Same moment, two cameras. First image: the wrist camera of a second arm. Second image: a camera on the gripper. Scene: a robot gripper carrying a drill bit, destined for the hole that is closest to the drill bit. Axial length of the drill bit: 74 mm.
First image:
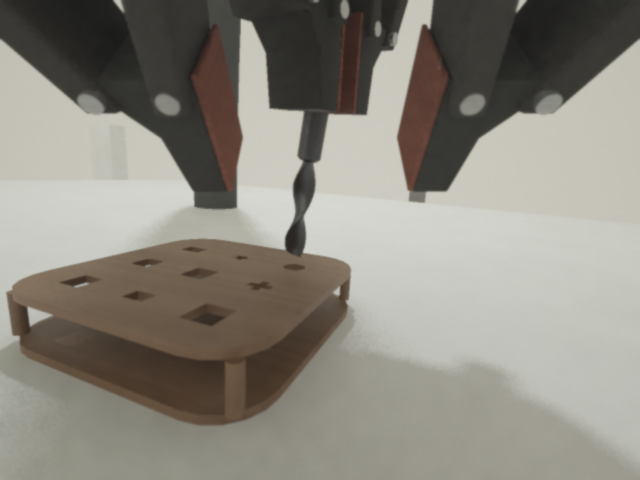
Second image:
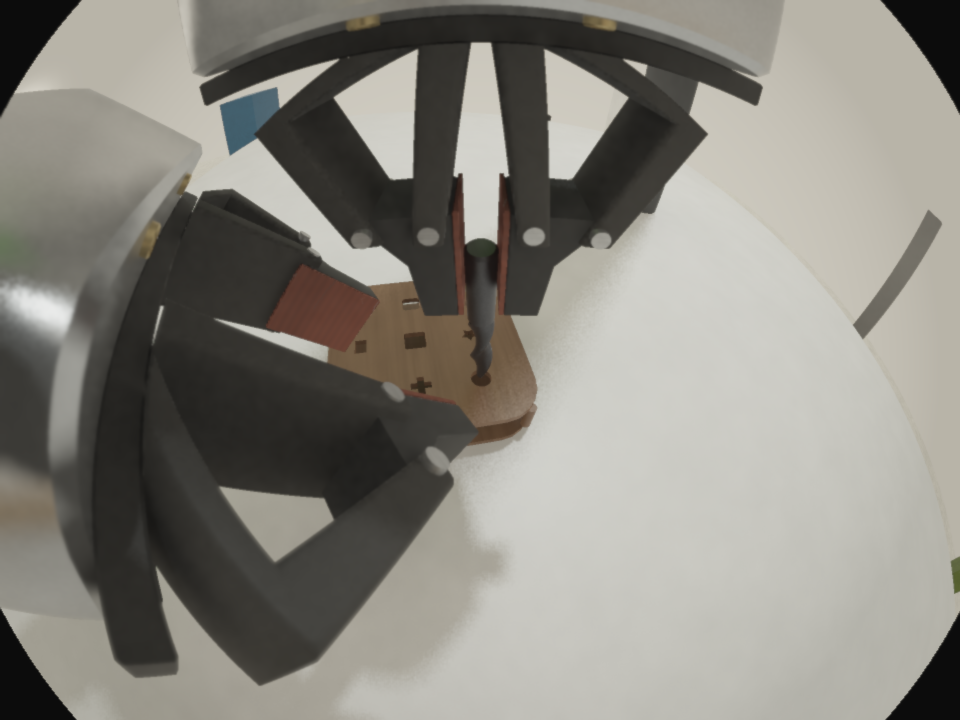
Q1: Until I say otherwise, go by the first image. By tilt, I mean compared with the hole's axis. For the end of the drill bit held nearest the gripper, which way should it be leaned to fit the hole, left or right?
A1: left

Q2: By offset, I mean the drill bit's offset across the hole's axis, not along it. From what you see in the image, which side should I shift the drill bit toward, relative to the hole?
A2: The right

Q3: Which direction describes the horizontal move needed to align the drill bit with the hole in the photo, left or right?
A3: Right

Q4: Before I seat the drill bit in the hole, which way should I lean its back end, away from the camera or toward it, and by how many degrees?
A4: Away from the camera, by 12 degrees.

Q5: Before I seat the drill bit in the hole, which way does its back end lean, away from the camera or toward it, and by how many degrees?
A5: Toward the camera, by 12 degrees.

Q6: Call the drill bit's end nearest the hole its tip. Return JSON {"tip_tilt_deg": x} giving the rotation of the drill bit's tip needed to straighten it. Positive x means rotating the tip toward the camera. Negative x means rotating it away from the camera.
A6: {"tip_tilt_deg": 12}
